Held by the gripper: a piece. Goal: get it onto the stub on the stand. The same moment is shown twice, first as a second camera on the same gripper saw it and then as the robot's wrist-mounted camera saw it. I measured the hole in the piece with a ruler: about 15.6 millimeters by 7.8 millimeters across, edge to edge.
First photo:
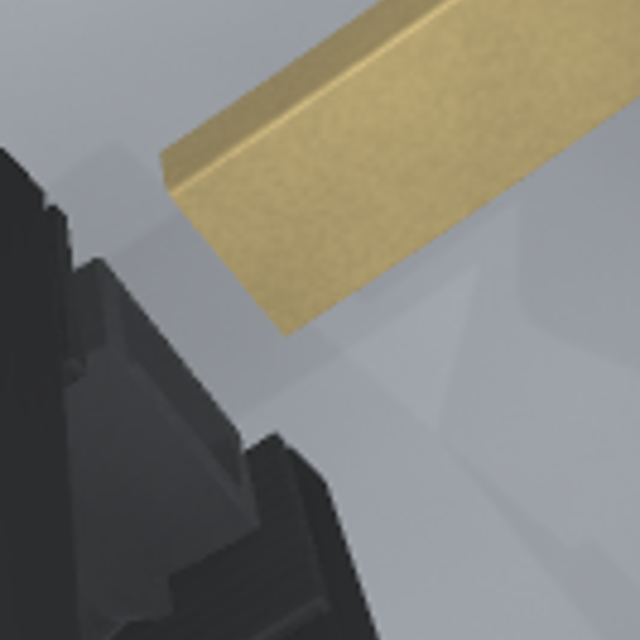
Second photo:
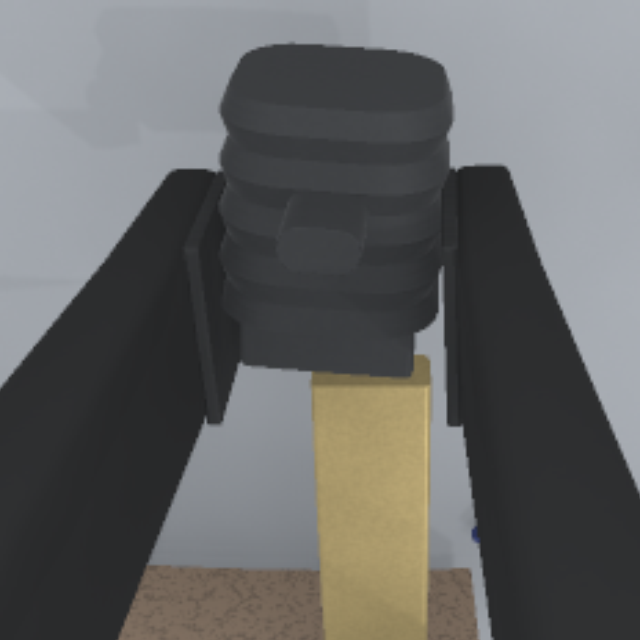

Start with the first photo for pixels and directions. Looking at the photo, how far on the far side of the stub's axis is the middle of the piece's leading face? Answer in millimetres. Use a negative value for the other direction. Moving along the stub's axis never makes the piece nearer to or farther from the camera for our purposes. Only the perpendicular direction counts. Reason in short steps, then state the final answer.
The first photo: leading end at (180, 391), stub at (223, 244)
The second photo: leading end at (330, 346), stub at (371, 370)
Let g be the gap along the axis, d the offset away from the first photo's camera, and s the offset downward in the first photo
s ≈ 7.1 mm
In the first photo it looks 8.1 mm out along the axis: 0.98 g - 0.19 d = 8.1
In the second photo it looks 2.9 mm out along the axis: 0.83 g + 0.49 d - 0.25 s = 2.9
Solving: g = 7.6 mm, d = -3.4 mm
Answer: -3.4

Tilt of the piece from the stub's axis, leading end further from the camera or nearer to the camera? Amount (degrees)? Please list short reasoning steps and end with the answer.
Leading end at (180, 391)
10 mm back along its center line: (59, 458)
If it were straight, that would be at (63, 463)
The difference has a component of 0.9 px nearer to the camera
At about 4.44 px/mm, that's 0.9 / 4.44 = 0.2 mm
Its back end leans asin(0.2 / 10) = 1° that way, so its leading end points further from the camera
Answer: further, 1 degree

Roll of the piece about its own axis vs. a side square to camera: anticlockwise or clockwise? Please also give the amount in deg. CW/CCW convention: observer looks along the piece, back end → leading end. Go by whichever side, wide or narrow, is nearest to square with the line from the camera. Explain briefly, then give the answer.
Across its leading end, its midline runs from (104, 294) to (252, 480)
Square to the camera, that would run from (111, 270) to (251, 511)
So it's rolled about 33° clockwise
Answer: clockwise, 33 degrees

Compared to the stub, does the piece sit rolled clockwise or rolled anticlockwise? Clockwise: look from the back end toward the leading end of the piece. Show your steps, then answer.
Across its leading end, its midline runs from (104, 294) to (252, 480)
Matched to the stub, that would run from (103, 290) to (253, 485)
So it's rolled about 3° clockwise
Answer: clockwise

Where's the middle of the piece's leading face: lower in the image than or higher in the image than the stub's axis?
lower

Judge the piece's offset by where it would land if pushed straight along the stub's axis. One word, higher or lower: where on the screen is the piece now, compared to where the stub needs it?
lower
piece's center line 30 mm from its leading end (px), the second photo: (338, 109)
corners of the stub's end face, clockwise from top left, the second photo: (312, 355), (429, 355), (432, 385), (310, 386)
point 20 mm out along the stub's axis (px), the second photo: (369, 229)
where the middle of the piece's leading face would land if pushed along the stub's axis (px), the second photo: (331, 398)
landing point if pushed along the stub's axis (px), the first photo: (271, 333)
